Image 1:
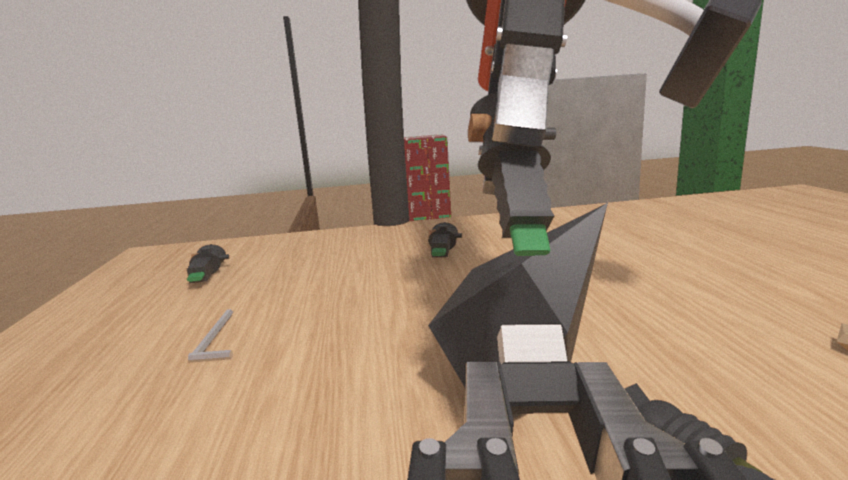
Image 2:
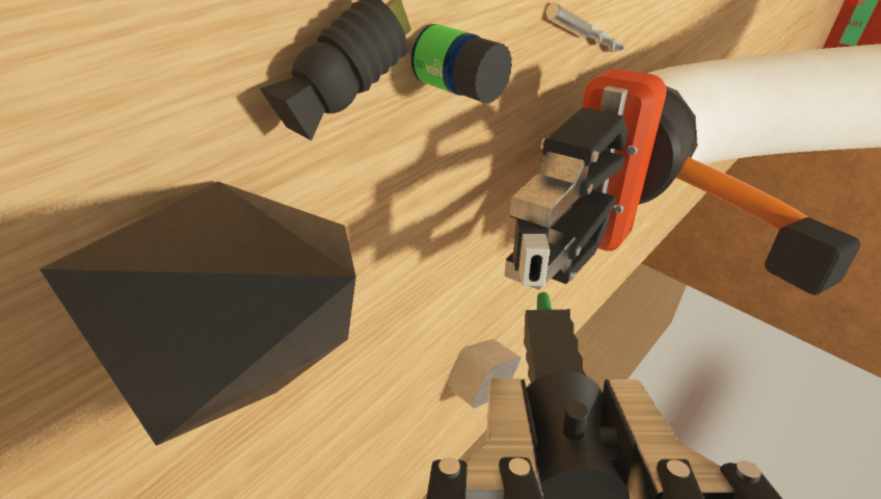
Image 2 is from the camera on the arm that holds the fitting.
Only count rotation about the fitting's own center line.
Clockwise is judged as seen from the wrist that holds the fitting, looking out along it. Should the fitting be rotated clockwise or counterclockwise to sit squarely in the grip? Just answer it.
Clockwise
